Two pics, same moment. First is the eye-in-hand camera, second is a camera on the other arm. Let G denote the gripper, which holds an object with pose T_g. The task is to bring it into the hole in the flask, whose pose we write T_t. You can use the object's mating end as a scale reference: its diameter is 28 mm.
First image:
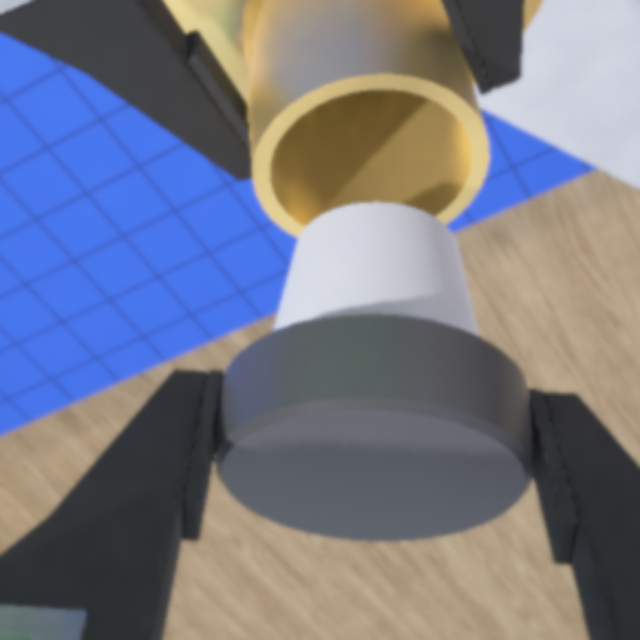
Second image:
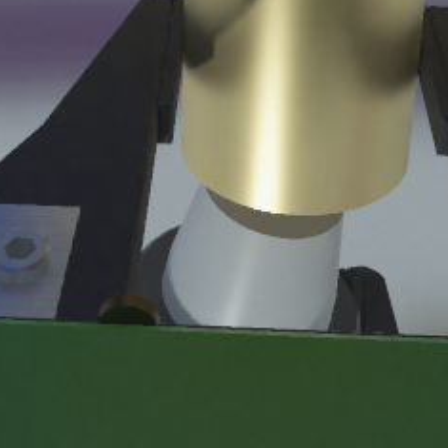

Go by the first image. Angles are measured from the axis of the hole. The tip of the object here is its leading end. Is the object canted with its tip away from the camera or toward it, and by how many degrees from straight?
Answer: Tip toward the camera, 6°

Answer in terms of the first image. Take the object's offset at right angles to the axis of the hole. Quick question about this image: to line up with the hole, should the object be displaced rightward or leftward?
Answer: It should be displaced rightward.

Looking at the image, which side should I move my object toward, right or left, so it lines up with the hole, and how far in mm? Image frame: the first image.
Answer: Right, 1.0 mm

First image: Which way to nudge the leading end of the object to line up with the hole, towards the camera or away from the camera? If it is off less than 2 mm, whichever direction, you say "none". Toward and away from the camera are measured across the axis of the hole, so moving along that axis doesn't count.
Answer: towards
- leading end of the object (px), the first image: (377, 252)
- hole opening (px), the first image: (371, 169)
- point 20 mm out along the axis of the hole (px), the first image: (387, 273)
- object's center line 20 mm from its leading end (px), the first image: (374, 377)
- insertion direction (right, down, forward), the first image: [-0.07, -0.74, 0.66]
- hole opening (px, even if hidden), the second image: (294, 147)
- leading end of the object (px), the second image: (274, 188)
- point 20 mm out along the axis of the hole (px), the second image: (287, 259)
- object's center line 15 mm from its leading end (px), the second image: (255, 262)
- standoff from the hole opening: 10.8 mm
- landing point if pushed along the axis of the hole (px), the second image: (278, 128)
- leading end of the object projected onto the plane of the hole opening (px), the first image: (368, 198)

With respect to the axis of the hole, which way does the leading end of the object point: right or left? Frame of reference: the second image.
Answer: right
